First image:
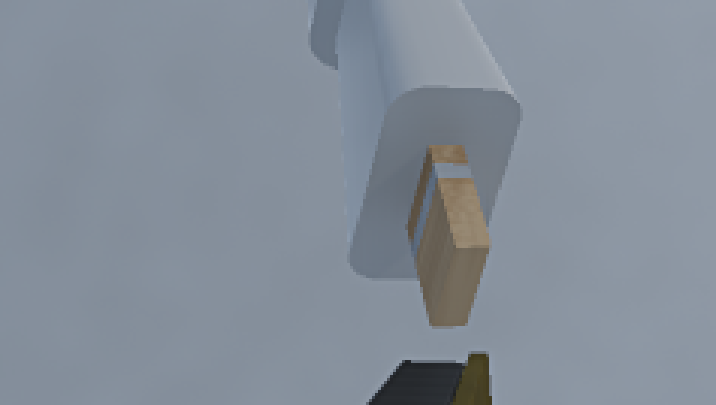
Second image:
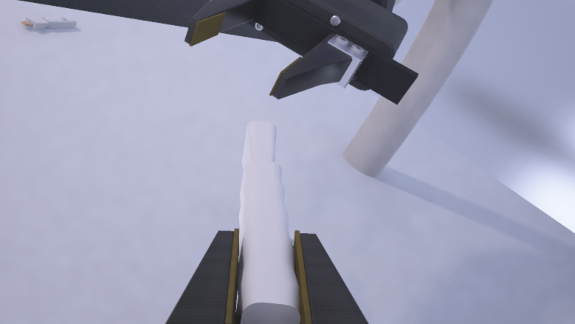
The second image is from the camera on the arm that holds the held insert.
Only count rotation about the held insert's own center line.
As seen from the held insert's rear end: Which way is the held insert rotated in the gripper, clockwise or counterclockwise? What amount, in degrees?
clockwise, 7 degrees
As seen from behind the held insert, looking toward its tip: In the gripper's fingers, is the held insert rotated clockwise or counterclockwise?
clockwise
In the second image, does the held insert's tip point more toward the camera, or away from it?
away
